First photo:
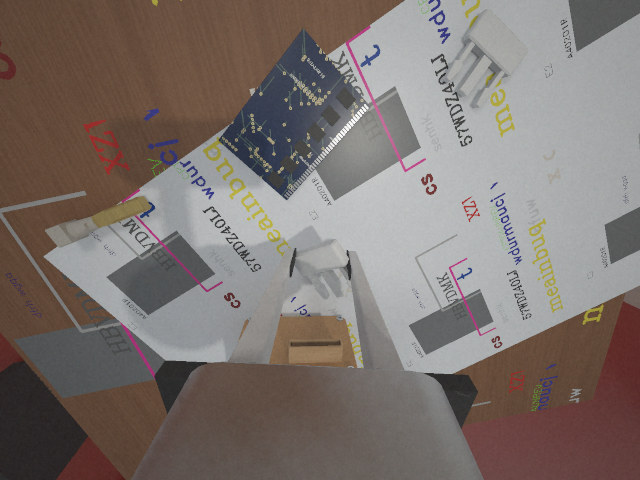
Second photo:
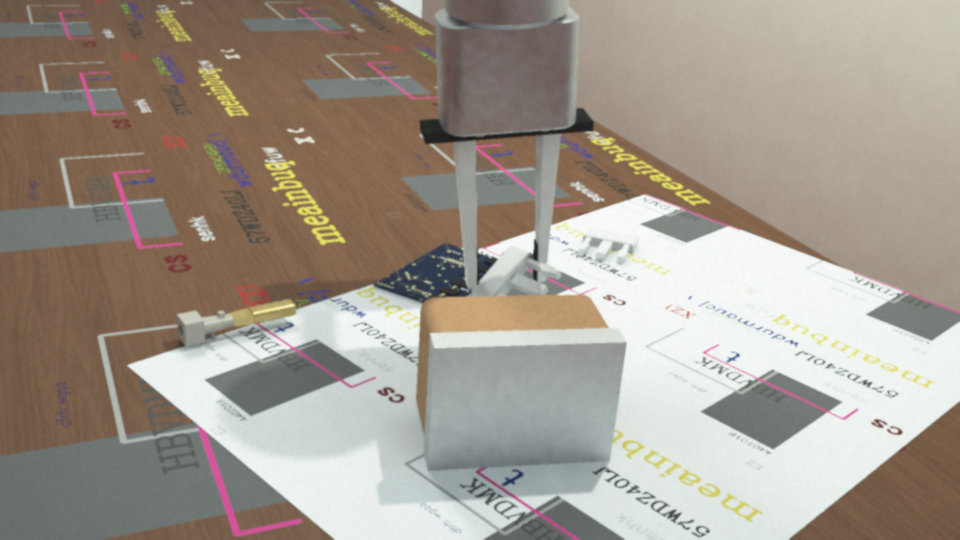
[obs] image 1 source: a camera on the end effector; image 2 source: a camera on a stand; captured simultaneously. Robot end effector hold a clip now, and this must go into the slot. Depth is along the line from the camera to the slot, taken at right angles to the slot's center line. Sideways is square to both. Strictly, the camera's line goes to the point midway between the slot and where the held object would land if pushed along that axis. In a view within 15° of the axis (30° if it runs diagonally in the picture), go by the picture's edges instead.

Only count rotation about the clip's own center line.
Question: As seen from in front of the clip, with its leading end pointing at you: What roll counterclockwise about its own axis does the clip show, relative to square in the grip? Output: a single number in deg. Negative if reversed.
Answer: 29
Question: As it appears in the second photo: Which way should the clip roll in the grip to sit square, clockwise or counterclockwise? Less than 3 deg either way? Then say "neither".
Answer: Clockwise
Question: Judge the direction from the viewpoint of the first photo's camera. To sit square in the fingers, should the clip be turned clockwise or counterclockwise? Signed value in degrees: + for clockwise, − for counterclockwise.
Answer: -29
